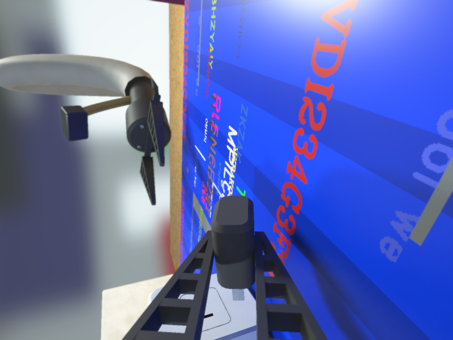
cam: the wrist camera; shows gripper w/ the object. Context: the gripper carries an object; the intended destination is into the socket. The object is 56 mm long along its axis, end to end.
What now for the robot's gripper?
Tilt the object's rear end 5° to the right and 8° further from the camera, pivoting on its tip. Turn it 27° anticlockwise, as seen from its rear end. Move the object 20 mm to the left and 3 mm further from the camera. Then slide it straight in.

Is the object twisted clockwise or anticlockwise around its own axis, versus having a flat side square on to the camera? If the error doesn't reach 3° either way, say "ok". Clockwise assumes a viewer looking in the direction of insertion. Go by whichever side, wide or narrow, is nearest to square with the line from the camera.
Clockwise

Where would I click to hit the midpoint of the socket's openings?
[204, 308]

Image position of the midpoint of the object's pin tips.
[239, 290]

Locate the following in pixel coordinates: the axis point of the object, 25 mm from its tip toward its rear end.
[236, 257]

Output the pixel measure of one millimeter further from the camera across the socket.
1.3

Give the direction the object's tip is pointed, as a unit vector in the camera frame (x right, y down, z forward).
[0.07, 0.91, 0.42]

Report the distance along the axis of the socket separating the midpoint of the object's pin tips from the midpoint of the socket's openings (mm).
16

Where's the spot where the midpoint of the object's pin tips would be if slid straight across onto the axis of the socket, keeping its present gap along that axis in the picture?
[204, 285]

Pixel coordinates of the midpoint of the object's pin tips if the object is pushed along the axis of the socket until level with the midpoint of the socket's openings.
[238, 312]

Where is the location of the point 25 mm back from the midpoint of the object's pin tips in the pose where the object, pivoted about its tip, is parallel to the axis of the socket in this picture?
[240, 252]
